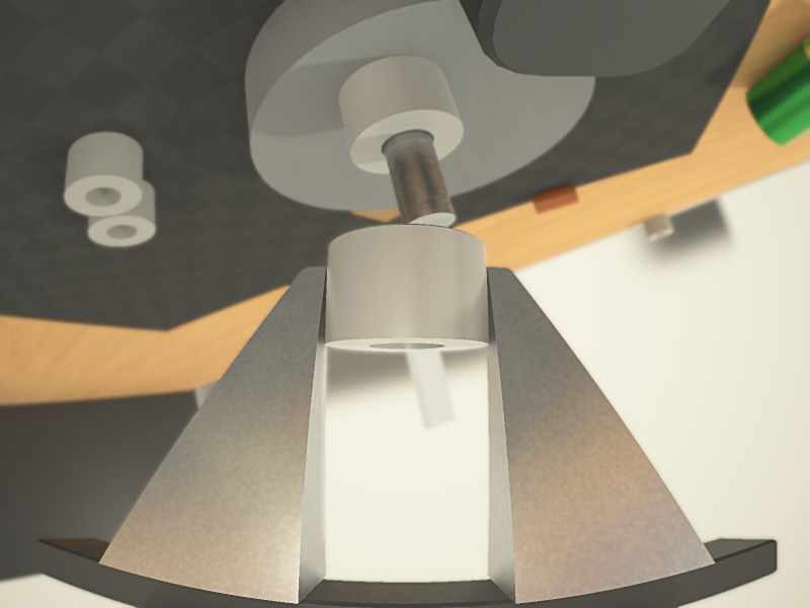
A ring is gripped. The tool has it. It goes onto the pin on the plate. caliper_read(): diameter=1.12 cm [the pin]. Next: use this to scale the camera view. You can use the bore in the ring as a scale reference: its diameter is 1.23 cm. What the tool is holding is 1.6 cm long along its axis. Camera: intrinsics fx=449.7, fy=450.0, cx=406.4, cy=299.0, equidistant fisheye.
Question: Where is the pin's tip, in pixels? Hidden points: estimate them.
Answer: x=429, y=224
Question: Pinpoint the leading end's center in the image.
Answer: x=406, y=250
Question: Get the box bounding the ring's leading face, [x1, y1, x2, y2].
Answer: [328, 222, 485, 269]
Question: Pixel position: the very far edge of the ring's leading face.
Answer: x=414, y=269
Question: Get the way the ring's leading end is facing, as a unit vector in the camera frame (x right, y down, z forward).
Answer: [0.00, -0.98, 0.19]
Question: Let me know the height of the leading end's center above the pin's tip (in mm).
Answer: 9.6
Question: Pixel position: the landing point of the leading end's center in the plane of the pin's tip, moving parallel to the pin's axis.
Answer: x=393, y=198
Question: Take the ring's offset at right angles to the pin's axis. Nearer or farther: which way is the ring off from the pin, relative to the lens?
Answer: Nearer
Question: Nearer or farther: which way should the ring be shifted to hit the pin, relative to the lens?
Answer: Farther
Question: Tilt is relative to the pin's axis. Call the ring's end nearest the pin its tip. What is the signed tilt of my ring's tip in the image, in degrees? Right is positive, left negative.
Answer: 13°
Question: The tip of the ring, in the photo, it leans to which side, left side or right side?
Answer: right
